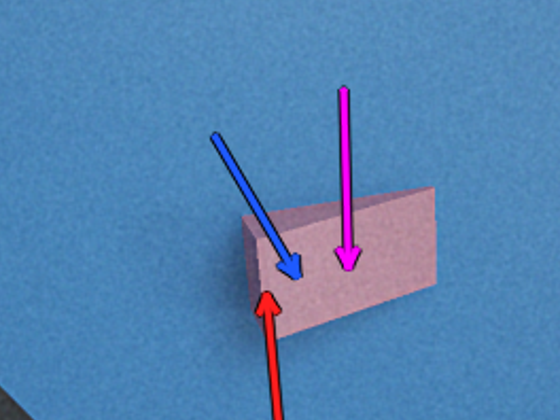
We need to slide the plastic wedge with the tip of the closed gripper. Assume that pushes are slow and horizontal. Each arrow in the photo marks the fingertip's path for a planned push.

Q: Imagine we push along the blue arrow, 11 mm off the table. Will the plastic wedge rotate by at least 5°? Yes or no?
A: Yes
